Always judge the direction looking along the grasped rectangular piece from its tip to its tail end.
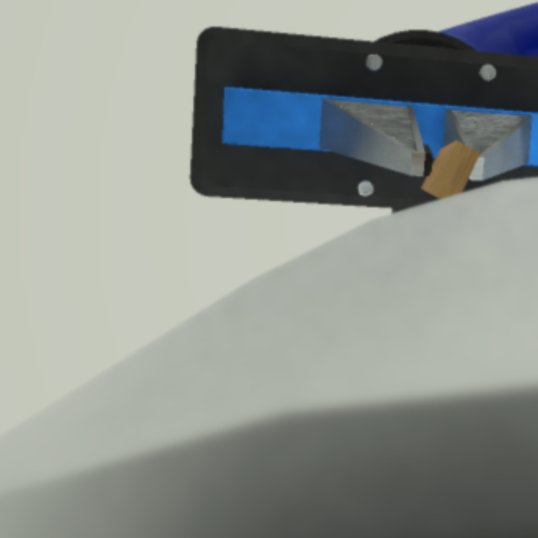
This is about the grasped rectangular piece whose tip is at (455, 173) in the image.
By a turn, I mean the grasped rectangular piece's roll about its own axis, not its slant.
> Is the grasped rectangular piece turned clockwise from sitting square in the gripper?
Yes
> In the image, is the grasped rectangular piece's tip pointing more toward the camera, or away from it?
Toward
